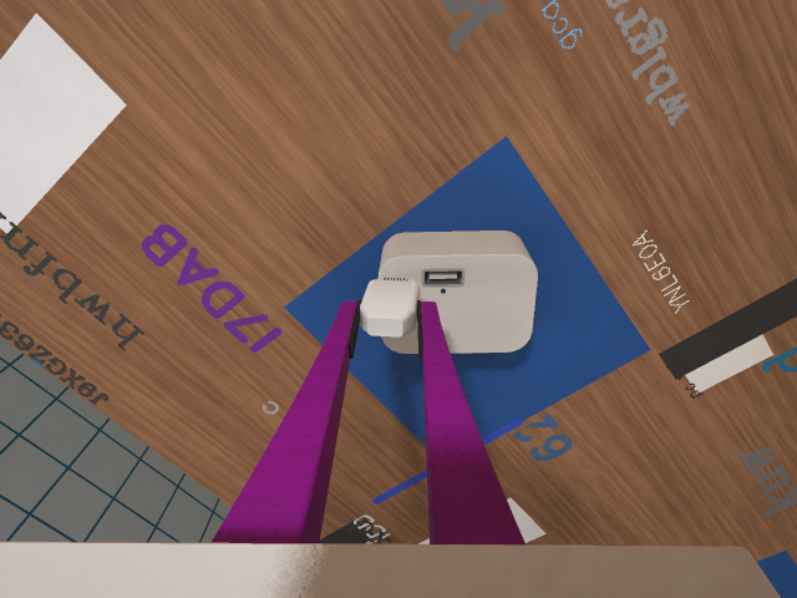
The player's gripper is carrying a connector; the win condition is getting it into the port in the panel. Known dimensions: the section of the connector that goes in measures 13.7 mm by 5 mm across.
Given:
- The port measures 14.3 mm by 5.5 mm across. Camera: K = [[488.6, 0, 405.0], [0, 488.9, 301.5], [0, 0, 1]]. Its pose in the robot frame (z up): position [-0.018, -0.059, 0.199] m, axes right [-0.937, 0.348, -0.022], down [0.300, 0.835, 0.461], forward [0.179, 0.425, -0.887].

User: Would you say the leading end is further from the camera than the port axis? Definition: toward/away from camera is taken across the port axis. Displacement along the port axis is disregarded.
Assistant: no
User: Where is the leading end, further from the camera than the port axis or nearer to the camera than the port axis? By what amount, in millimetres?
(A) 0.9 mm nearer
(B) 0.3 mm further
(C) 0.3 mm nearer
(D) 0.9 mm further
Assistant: A
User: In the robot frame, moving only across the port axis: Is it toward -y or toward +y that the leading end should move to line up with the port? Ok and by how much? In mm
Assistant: +y, 6.7 mm
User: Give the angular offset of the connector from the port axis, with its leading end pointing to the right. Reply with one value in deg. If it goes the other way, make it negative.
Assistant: 4
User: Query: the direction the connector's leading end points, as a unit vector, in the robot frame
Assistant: [-0.08, 0.01, -1.00]
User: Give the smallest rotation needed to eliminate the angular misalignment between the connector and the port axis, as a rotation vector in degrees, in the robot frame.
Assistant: [-1, -4, 0]
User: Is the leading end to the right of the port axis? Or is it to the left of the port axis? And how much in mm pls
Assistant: left, 17.8 mm
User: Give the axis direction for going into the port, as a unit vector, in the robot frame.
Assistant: [0.00, 0.00, -1.00]
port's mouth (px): (443, 277)
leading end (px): (396, 283)
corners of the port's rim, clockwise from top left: (424, 271), (461, 270), (461, 284), (424, 284)
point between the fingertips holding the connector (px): (389, 306)
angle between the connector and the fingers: 5°
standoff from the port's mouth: 6.3 mm
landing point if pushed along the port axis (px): (397, 276)
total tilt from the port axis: 4°
